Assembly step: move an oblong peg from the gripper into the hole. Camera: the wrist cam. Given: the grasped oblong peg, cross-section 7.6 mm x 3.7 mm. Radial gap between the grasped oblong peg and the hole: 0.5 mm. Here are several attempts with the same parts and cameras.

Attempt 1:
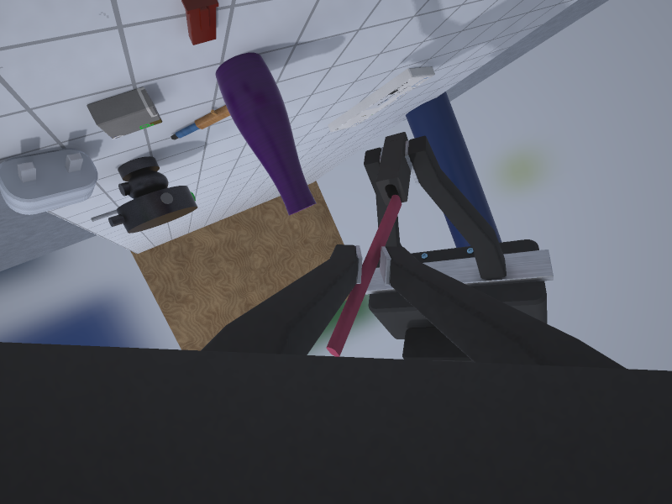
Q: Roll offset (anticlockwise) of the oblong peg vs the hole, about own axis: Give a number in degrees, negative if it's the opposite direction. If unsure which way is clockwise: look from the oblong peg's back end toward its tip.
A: -5
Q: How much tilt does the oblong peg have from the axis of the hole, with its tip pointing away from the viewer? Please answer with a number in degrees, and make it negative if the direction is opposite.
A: -6
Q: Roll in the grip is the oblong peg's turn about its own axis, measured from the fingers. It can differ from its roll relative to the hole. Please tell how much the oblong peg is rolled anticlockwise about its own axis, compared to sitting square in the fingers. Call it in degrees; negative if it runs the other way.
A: 22
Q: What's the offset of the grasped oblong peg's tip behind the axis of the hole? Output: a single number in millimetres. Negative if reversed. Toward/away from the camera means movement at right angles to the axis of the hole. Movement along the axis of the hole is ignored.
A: 4.1
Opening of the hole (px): (391, 191)

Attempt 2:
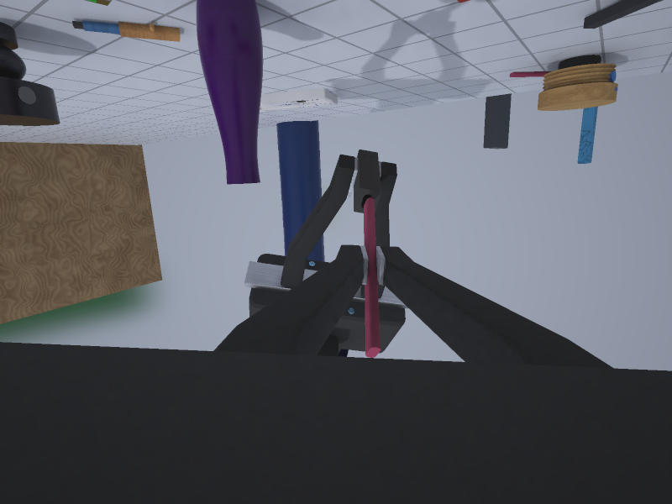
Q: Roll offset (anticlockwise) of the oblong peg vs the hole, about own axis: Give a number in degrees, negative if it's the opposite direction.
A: -4
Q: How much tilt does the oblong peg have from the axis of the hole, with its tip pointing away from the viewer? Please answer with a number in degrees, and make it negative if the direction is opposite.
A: -2
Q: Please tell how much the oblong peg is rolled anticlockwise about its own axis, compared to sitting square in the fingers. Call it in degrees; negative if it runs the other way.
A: -13
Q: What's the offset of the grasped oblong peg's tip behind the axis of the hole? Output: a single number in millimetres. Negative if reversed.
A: -2.3
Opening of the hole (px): (367, 201)

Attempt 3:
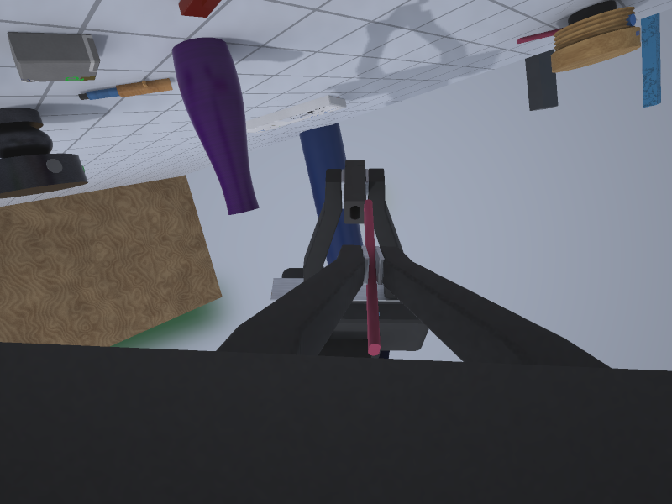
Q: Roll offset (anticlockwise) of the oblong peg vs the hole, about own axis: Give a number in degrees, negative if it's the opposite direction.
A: -3
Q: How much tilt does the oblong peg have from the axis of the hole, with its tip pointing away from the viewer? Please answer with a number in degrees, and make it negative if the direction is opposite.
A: 1
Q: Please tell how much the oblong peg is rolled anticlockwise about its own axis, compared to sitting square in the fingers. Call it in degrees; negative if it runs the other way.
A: 0
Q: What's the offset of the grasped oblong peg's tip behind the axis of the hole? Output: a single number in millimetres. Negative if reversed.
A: -6.0
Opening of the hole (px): (355, 212)

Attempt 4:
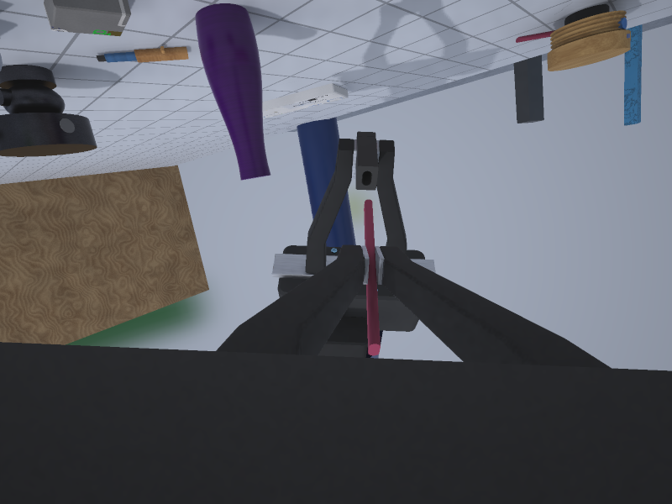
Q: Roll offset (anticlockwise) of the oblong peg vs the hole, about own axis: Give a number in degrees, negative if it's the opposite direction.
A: 0
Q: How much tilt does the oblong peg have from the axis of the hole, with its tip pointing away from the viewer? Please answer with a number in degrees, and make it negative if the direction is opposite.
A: 0
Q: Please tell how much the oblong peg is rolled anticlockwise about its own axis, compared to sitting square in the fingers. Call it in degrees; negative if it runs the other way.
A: 0
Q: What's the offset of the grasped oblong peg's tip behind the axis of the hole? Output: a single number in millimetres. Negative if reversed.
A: 0.0
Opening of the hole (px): (366, 178)

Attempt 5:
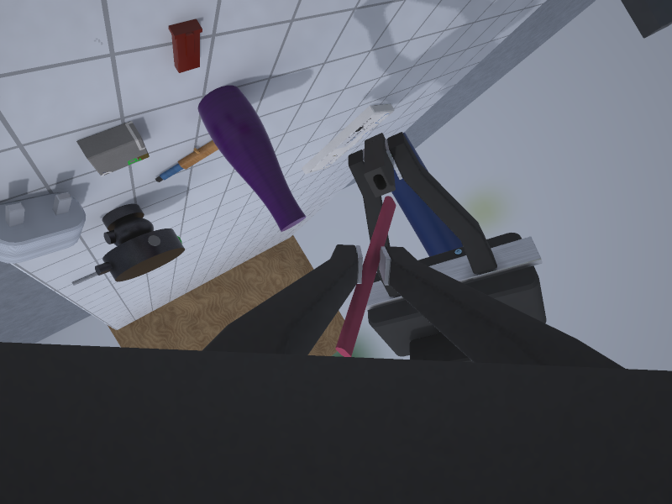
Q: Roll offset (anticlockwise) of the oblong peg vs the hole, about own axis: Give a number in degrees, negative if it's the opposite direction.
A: 2
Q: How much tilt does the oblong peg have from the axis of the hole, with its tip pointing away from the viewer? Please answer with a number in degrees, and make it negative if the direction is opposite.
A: -9
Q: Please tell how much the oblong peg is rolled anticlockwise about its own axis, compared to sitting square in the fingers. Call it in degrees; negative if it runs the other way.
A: 32
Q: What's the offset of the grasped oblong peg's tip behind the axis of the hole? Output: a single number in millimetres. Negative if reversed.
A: 5.0
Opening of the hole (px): (379, 182)

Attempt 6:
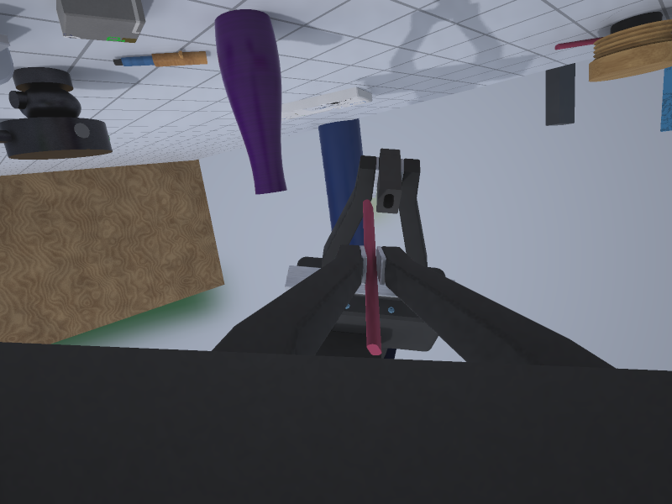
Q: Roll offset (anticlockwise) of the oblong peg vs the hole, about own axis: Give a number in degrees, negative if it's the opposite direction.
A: 23
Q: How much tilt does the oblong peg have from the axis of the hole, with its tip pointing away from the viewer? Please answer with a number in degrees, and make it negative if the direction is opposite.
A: 0
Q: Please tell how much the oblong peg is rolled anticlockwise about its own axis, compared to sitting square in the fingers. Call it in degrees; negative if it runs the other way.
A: 23
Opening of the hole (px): (388, 201)

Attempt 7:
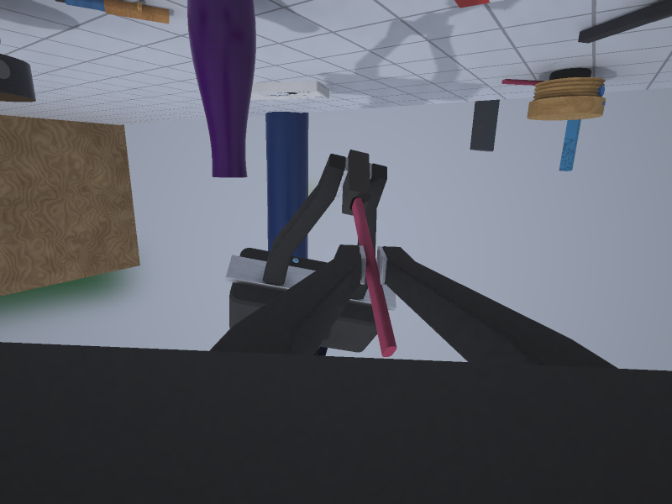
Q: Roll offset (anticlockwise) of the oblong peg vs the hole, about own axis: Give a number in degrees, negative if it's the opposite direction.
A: 0
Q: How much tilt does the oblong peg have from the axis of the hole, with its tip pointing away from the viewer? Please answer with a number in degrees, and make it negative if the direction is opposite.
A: -2
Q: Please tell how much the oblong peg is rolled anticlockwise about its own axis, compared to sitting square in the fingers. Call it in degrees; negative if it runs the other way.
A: -13
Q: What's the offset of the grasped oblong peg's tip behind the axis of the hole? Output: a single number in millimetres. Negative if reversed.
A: -1.4
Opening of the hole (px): (355, 204)
